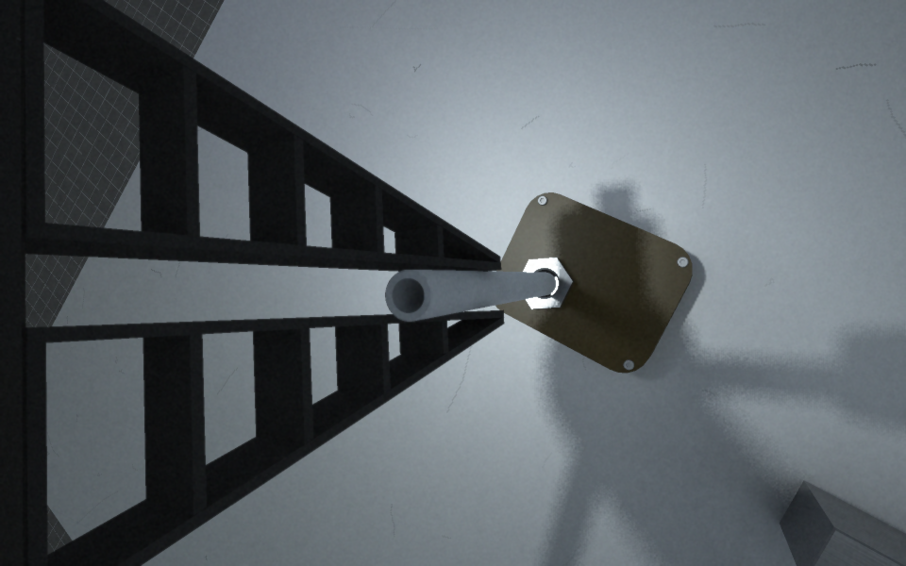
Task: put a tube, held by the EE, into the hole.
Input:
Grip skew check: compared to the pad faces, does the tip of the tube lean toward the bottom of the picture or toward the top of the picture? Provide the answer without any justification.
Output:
Up
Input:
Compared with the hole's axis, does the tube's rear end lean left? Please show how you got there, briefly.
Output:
Tip at (544, 283)
50 mm back along its center line: (517, 286)
If it were straight, that would be at (508, 278)
The difference has a component of 8.3 px right
At about 2.95 px/mm, that's 8.3 / 2.95 = 2.8 mm
Its rear end leans asin(2.8 / 50) = 3° that way, so its tip points left
Answer: No
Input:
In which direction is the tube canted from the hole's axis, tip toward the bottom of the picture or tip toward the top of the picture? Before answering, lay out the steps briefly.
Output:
Tip at (544, 283)
50 mm back along its center line: (517, 286)
If it were straight, that would be at (508, 278)
The difference has a component of 8.0 px toward the bottom of the picture
At about 3.06 px/mm, that's 8.0 / 3.06 = 2.6 mm
Its rear end leans asin(2.6 / 50) = 3° that way, so its tip points toward the top of the picture
Answer: Up
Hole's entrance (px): (544, 283)
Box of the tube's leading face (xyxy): [533, 272, 556, 295]
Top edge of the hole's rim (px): (543, 269)
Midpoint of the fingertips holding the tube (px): (481, 291)
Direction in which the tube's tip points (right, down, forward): [0.33, -0.01, 0.94]
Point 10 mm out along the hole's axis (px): (538, 282)
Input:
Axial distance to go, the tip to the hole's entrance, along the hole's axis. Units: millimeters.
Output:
Can't tell exactly when looking along the axis: about 1 to 26 mm. A look from the side would help.
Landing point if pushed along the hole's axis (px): (549, 284)
